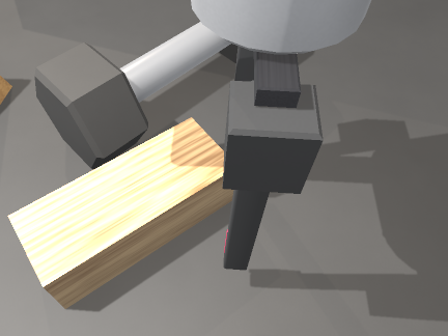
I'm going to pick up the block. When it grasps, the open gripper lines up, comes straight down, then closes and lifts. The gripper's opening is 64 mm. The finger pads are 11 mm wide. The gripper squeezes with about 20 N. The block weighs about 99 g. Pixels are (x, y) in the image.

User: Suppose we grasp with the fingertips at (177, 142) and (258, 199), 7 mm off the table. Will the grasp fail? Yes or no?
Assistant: Yes
